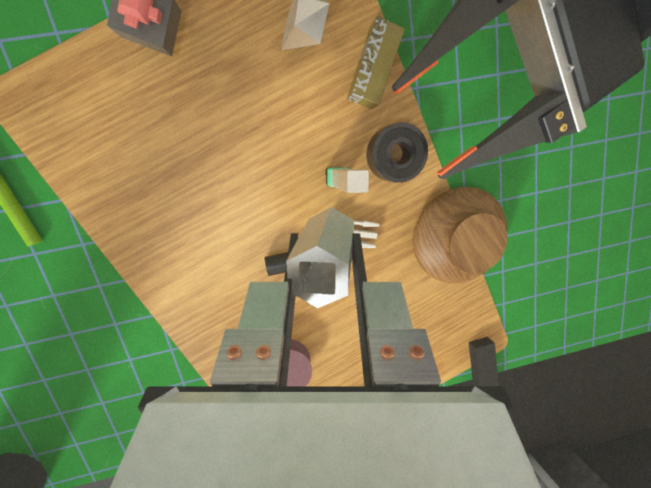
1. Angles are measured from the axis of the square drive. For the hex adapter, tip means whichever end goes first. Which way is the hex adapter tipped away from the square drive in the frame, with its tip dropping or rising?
rising
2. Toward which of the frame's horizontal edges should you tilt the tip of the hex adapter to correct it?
Toward the bottom edge
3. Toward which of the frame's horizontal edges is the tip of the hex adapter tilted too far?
Toward the top edge
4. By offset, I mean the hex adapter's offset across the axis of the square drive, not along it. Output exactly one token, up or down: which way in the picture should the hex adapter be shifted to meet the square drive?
up
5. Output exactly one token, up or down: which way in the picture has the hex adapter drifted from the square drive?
down
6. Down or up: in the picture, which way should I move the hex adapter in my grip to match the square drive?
up
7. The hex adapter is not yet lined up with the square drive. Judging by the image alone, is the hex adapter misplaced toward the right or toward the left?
Toward the left
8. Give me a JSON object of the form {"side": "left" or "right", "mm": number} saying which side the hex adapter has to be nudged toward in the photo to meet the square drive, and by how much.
{"side": "right", "mm": 21.6}
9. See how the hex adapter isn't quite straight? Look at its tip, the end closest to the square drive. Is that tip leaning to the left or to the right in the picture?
Right
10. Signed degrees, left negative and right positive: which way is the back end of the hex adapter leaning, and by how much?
-16°
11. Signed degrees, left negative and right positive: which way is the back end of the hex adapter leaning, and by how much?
-16°
